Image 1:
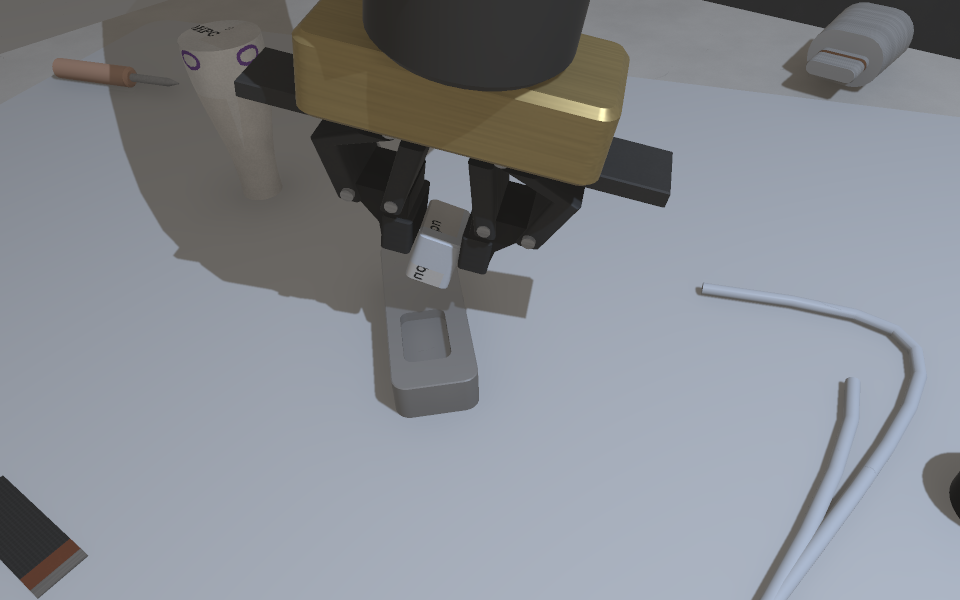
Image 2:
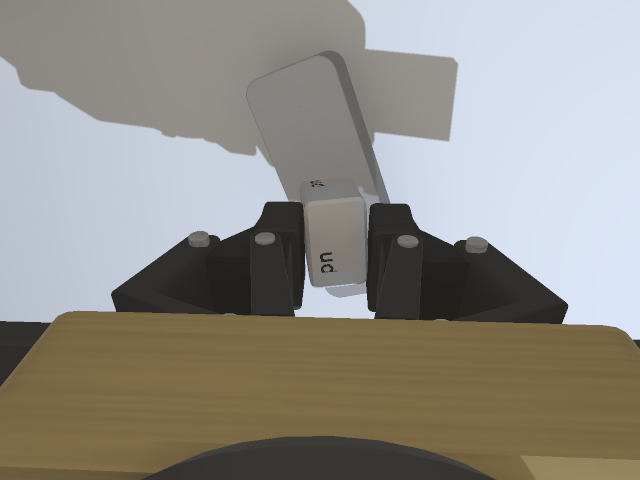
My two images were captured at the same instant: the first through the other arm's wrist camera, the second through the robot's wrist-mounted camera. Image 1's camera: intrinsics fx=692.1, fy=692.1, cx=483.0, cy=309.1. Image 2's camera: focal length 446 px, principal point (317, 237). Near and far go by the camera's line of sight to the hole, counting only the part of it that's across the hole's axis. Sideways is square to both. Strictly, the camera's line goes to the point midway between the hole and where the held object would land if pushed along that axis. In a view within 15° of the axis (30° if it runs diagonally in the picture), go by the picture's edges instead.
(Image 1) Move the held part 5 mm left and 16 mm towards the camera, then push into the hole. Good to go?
No. Tilt the held part's back end 20 deg left, pivoting on its leading end. Roll it 17 deg counterclockwise, as seen from its back end. Then make that move, and guide it straight in.
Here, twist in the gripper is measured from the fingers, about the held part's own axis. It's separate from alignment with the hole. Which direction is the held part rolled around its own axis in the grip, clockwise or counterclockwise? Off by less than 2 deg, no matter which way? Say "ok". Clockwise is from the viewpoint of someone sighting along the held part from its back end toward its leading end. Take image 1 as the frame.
Counterclockwise
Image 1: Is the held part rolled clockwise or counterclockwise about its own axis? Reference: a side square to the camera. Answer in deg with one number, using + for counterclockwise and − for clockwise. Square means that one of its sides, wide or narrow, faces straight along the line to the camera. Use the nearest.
+1
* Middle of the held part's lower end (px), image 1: (431, 264)
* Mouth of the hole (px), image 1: (424, 334)
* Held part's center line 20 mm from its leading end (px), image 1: (445, 223)
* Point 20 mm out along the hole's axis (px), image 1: (420, 295)
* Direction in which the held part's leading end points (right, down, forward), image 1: [-0.32, 0.71, 0.63]
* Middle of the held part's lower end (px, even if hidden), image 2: (328, 218)
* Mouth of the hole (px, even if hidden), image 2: (341, 236)
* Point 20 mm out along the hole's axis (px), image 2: (329, 264)
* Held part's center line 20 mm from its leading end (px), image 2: (337, 244)
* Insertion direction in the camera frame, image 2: [0.23, -0.46, 0.86]
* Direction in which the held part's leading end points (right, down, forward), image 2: [-0.10, -0.39, 0.92]
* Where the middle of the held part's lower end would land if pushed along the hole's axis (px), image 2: (341, 193)
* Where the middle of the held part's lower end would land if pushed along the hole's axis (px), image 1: (435, 305)
